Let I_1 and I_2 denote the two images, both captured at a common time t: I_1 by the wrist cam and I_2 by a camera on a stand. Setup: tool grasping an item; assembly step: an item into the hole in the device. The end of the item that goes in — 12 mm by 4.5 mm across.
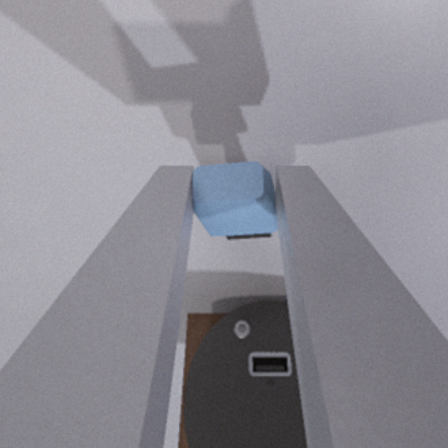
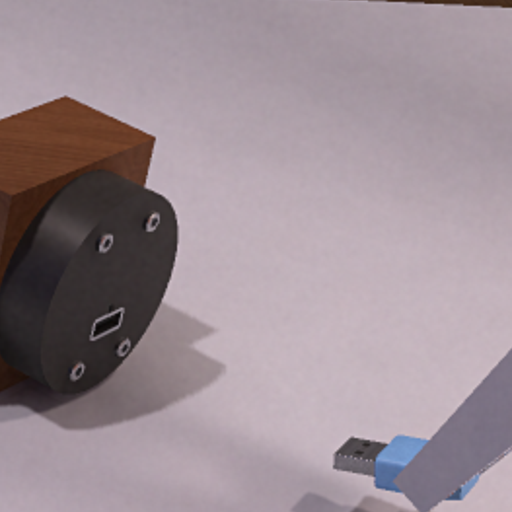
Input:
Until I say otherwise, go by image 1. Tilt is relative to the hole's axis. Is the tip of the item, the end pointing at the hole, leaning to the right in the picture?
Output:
Yes
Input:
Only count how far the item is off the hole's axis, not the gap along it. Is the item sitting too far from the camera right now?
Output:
Yes
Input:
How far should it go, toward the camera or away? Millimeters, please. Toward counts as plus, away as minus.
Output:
+5 mm
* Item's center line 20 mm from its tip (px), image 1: (237,204)
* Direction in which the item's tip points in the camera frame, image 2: [-0.83, -0.17, 0.53]
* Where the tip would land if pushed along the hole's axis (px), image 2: (120,335)
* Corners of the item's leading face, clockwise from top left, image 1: (227,222), (271,219), (272,237), (227,240)
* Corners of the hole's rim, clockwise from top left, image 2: (95,322), (121,310), (118,325), (92,338)
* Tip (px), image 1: (249,229)
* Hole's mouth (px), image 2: (107,324)
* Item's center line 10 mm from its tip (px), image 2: (378,459)
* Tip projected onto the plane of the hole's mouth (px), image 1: (245,342)
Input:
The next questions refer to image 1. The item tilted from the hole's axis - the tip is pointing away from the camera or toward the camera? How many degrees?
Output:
Away, 15°
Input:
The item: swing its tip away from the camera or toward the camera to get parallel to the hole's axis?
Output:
Toward
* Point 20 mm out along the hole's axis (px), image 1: (272,340)
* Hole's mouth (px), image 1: (270,364)
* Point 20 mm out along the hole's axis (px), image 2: (165,354)
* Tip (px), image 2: (341,452)
